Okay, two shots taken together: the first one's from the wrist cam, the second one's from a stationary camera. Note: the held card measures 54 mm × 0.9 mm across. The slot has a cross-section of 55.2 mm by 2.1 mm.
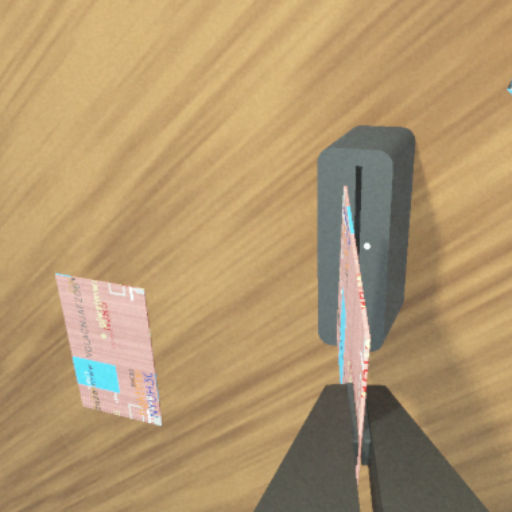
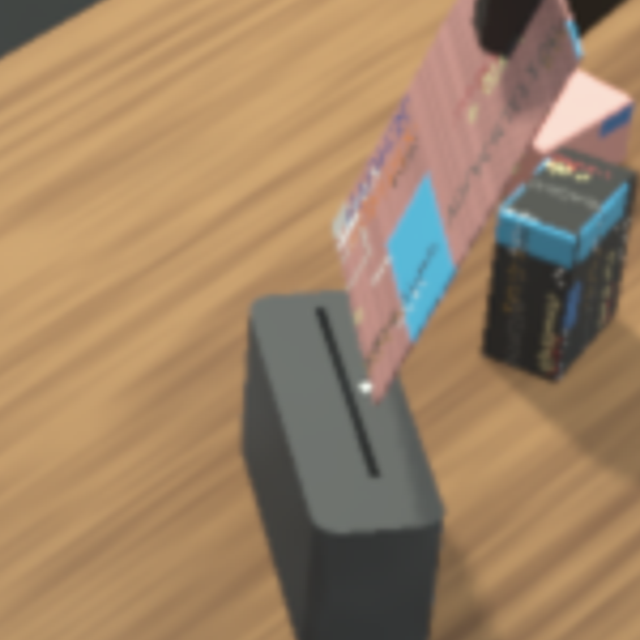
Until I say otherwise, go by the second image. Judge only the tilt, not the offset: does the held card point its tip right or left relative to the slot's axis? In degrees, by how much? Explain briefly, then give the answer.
Tip at [354, 313]
50 mm back along its center line: [464, 119]
If it were straight, that would be at [374, 101]
The difference has a component of 92.0 px right
At about 5.37 px/mm, that's 92.0 / 5.37 = 17.1 mm
Its rear end leans asin(17.1 / 50) = 20° that way, so its tip points left
=> left, 20 degrees
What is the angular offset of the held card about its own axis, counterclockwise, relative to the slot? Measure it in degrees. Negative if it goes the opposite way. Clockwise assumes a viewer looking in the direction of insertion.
-2
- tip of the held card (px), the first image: [341, 265]
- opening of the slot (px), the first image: [356, 244]
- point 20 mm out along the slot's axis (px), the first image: [340, 265]
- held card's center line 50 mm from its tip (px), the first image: [350, 350]
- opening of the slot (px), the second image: [346, 390]
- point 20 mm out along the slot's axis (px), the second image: [354, 311]
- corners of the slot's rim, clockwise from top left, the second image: [314, 308], [324, 307], [380, 476], [370, 477]
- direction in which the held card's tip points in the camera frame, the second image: [-0.33, 0.68, 0.65]
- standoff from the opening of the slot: 19.4 mm
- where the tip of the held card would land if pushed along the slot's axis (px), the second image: [347, 389]
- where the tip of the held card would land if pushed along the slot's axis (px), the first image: [357, 244]
